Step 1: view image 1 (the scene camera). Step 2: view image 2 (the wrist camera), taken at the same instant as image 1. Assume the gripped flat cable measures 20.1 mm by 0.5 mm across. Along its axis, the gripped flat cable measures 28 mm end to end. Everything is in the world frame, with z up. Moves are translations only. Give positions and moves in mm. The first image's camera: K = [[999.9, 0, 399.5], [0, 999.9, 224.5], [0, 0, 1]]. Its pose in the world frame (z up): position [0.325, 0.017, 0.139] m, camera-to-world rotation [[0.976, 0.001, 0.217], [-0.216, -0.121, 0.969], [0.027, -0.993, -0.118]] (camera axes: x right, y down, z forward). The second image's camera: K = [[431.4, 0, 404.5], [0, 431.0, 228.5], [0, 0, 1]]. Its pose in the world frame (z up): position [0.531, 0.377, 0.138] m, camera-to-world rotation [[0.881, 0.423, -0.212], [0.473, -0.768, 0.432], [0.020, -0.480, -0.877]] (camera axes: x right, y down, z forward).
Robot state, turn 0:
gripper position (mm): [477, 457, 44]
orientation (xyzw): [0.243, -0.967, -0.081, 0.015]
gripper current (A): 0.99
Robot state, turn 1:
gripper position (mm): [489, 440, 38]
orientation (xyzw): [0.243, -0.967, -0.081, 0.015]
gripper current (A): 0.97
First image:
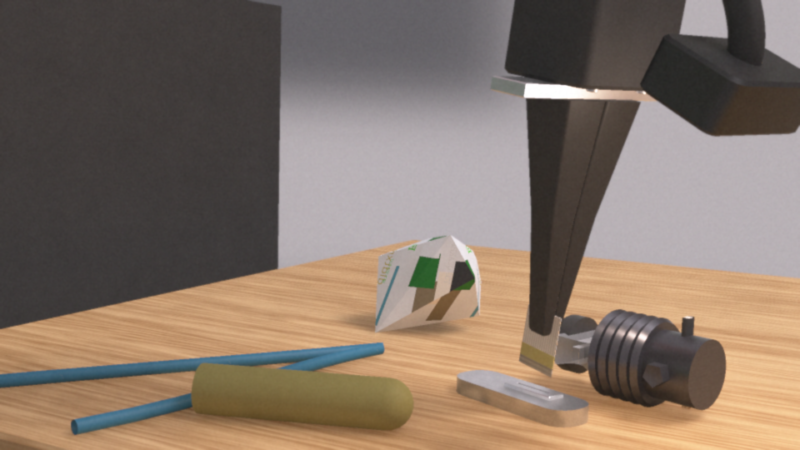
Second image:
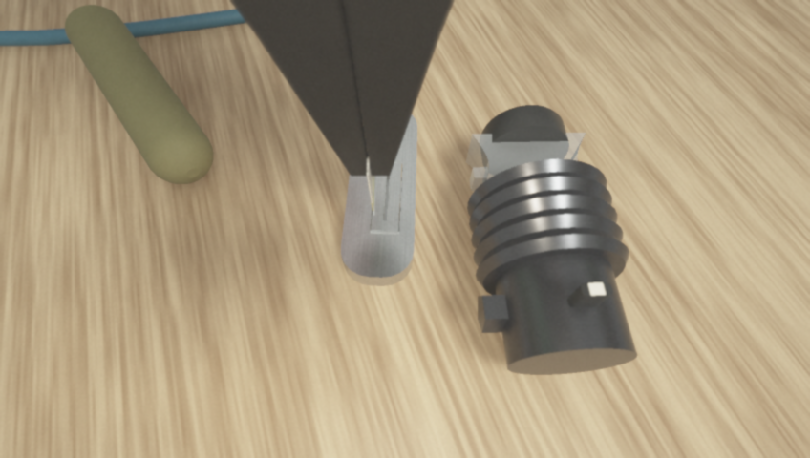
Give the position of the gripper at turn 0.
[477, 457, 44]
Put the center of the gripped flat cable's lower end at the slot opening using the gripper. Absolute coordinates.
[491, 445, 28]
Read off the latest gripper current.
0.97 A
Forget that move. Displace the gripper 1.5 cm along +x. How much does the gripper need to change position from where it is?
[15, 0, 0]
